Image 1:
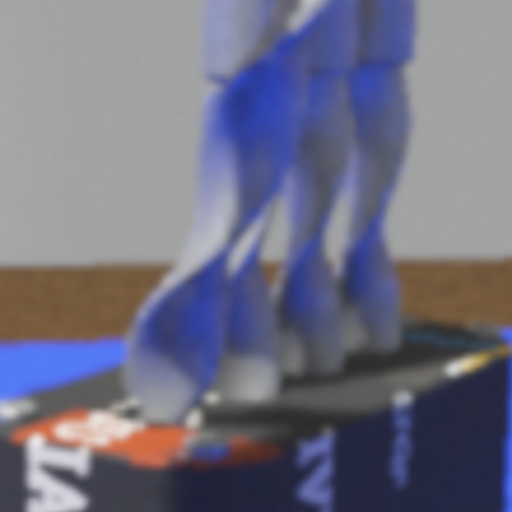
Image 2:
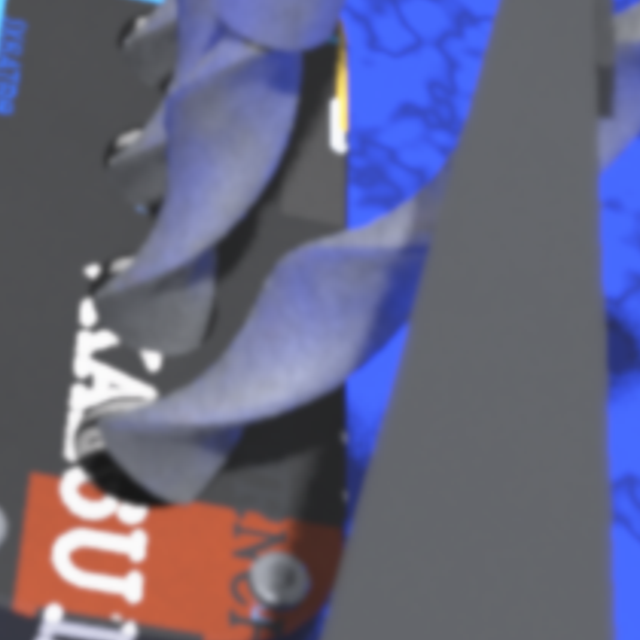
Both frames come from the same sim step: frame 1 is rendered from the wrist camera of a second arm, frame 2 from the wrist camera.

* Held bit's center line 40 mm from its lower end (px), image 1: x=285, y=38
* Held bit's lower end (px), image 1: x=154, y=403
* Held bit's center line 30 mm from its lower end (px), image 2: x=401, y=246

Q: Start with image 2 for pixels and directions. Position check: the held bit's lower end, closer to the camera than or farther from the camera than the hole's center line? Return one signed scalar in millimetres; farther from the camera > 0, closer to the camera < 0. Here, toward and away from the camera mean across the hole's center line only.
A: -2
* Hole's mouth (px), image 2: x=141, y=450
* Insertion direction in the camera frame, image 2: [-0.34, 0.71, 0.62]
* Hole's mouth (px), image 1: x=164, y=415
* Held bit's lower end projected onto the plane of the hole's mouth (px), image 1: x=154, y=419
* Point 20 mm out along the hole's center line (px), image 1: x=169, y=220
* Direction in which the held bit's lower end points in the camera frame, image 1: [-0.36, 0.86, 0.36]
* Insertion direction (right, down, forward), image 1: [-0.05, 0.97, 0.22]
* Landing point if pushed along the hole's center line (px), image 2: x=140, y=474
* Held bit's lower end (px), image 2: x=146, y=460

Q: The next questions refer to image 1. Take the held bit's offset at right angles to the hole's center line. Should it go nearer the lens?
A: No

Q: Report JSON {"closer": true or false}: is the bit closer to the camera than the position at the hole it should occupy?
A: {"closer": true}

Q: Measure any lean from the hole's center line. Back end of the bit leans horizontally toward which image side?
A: Right

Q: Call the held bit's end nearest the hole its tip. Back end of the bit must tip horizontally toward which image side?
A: Left
